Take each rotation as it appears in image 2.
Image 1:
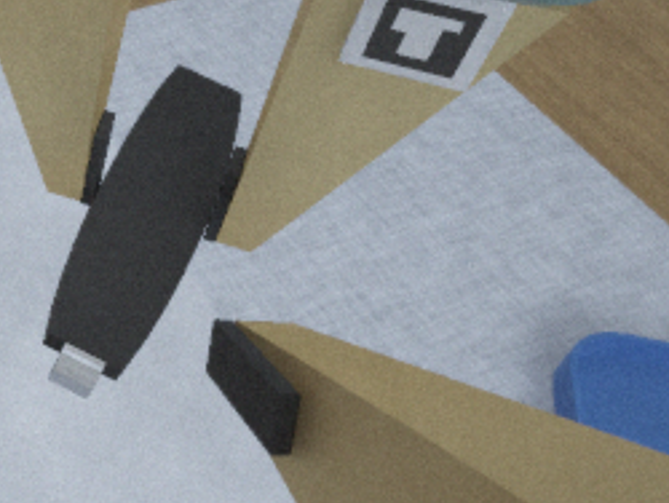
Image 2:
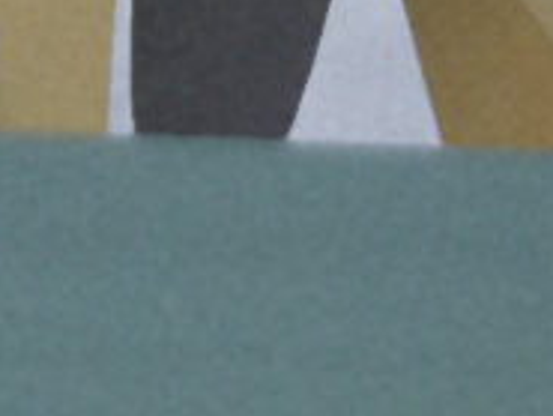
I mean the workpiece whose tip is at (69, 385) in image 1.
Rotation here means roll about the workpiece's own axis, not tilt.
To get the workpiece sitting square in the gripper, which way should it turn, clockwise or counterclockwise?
clockwise
